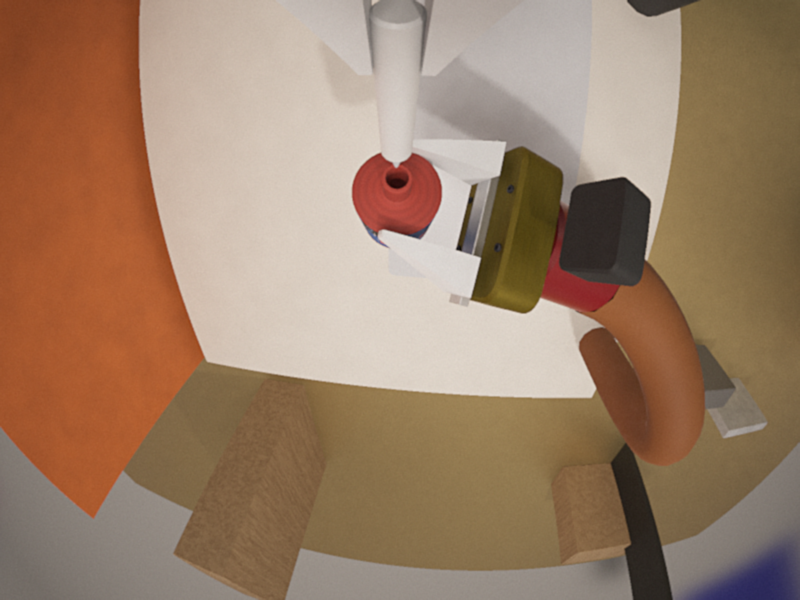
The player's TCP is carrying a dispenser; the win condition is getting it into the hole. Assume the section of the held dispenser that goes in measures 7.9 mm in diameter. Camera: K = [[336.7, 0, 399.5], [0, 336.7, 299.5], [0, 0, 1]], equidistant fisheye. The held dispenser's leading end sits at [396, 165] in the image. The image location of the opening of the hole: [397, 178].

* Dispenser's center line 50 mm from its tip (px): [396, 107]
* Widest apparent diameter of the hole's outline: 24 px
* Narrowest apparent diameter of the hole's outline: 22 px
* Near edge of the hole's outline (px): [397, 189]
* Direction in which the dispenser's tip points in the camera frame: [-0.01, 0.02, 1.00]
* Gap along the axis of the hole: 6.9 mm
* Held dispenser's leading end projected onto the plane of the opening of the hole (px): [396, 170]

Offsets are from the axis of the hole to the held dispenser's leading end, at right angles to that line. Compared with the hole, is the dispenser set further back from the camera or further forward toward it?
Further back

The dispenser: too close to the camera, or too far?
Too far

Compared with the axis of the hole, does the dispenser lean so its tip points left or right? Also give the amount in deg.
0°

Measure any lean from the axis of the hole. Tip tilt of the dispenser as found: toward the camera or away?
As found, the tip is tilted 4° toward the camera.

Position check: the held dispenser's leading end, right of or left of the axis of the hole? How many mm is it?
Left, 0.4 mm

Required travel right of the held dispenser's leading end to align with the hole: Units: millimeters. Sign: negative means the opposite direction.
0.4
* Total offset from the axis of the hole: 3.8 mm
